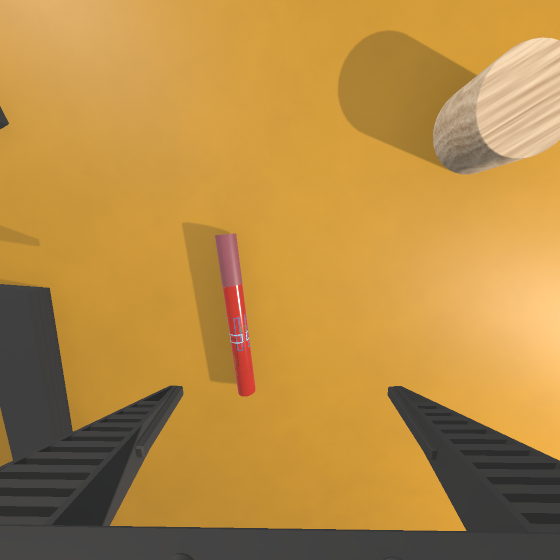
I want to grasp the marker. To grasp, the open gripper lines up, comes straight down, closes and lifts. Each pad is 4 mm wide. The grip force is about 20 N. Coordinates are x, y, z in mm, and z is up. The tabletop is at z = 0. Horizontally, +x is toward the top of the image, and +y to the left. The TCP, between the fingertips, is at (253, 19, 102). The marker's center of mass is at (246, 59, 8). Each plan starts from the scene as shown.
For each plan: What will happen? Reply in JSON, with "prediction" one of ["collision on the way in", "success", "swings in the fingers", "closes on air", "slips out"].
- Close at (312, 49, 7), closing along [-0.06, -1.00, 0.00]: {"prediction": "success"}
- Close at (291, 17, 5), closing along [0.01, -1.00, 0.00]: {"prediction": "collision on the way in"}
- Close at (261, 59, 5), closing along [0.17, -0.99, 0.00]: {"prediction": "success"}
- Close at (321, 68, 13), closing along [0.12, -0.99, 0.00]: {"prediction": "closes on air"}
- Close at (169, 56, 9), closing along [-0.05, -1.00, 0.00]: {"prediction": "closes on air"}
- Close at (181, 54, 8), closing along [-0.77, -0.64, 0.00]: {"prediction": "slips out"}
